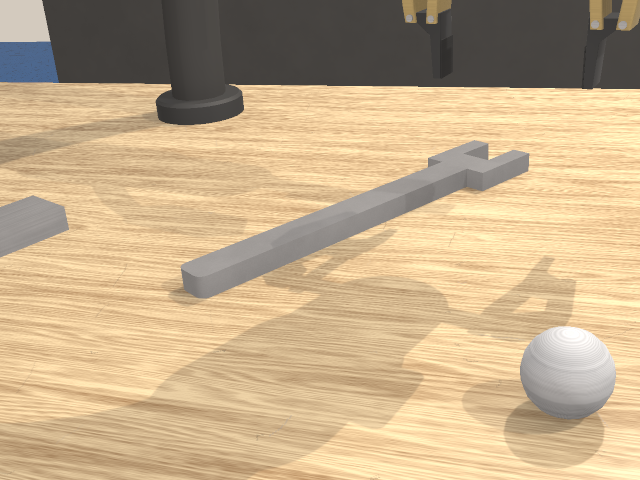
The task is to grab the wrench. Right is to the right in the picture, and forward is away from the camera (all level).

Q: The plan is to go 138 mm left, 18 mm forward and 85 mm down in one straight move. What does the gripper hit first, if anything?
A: The wrench
